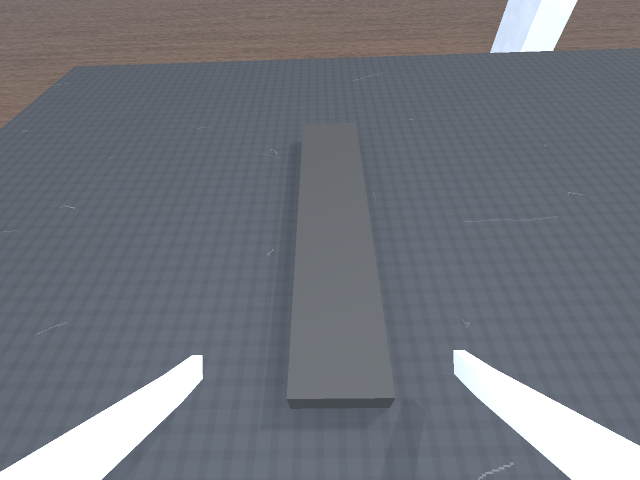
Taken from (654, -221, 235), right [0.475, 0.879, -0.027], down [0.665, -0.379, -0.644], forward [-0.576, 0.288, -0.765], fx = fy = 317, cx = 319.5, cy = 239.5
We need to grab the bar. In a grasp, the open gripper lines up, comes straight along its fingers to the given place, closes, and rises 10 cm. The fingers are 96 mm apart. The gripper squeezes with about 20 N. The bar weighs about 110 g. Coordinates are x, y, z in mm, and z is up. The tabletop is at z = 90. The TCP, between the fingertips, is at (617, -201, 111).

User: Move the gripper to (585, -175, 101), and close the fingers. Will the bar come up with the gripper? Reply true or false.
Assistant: true

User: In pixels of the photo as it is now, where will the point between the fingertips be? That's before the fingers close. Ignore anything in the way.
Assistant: (343, 287)
